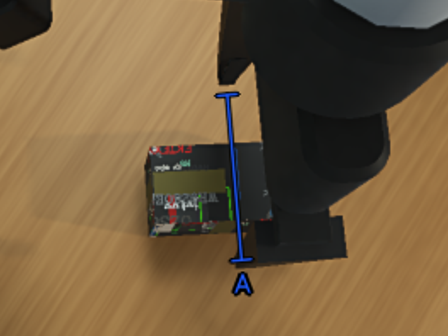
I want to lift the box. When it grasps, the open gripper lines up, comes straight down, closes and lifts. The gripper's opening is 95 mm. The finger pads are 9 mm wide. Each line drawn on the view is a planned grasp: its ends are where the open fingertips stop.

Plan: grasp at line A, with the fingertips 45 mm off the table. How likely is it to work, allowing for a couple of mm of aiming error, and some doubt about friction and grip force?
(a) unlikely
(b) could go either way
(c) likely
a
